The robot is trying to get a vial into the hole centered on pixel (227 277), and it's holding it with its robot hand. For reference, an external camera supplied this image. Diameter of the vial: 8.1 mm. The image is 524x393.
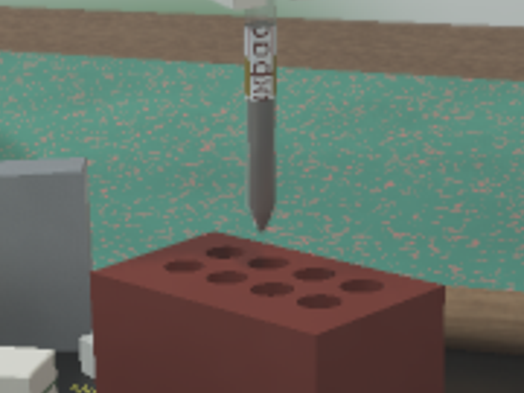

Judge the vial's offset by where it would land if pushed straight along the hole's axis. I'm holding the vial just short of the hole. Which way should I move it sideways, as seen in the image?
Left.
